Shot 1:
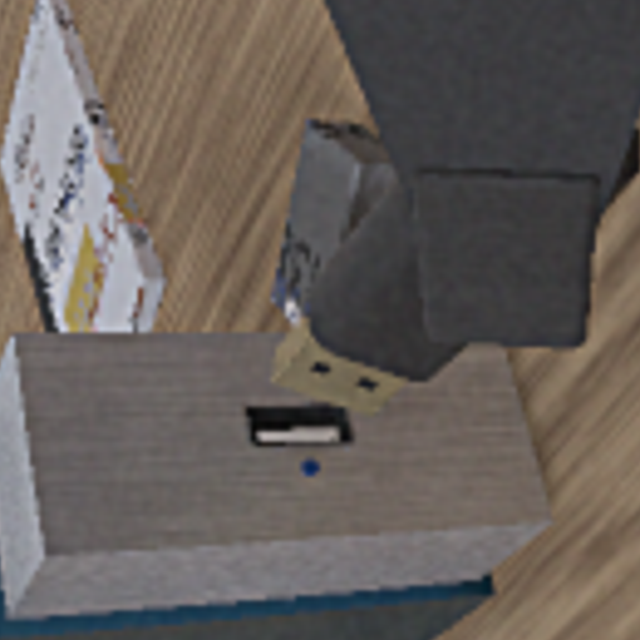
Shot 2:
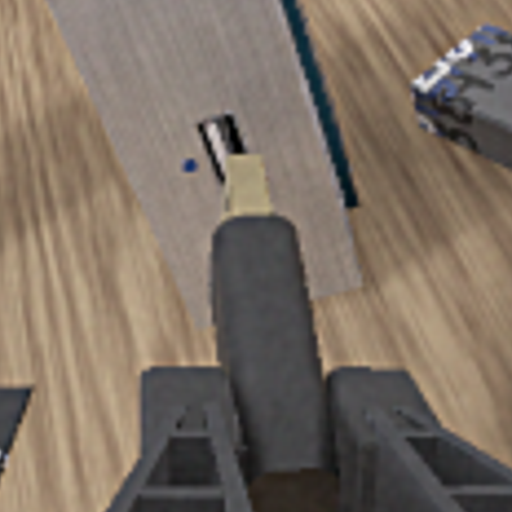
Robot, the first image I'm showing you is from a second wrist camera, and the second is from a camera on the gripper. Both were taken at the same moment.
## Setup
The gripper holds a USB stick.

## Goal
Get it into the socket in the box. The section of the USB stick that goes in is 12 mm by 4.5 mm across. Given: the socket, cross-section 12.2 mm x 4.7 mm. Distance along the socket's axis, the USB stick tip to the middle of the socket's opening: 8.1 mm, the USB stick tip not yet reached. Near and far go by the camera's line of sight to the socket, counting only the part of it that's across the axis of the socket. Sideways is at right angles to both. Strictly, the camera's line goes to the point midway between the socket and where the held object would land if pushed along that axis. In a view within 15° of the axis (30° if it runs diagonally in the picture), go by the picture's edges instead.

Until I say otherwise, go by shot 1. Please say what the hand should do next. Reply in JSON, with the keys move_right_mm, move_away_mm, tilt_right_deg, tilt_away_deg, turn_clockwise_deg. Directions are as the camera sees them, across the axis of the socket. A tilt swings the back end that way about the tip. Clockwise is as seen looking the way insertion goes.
{"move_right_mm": 0.9, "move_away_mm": -0.6, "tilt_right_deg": -2, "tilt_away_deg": -2, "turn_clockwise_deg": -20}
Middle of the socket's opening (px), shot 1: (300, 425)
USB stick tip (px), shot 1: (323, 383)
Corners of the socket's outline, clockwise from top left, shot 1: (245, 407), (344, 404), (353, 443), (253, 446)
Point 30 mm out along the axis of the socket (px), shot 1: (416, 287)
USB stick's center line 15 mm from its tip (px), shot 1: (387, 313)
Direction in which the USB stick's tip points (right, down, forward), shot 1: [-0.50, 0.44, 0.75]
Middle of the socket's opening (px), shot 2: (227, 154)
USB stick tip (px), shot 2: (241, 190)
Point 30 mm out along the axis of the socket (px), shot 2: (250, 317)
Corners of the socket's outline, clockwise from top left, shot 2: (196, 124), (231, 113), (257, 183), (223, 193)
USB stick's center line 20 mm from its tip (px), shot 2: (259, 307)
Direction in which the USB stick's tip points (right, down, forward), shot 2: [-0.05, -0.78, 0.62]
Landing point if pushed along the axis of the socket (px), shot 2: (235, 151)
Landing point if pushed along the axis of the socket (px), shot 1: (296, 416)
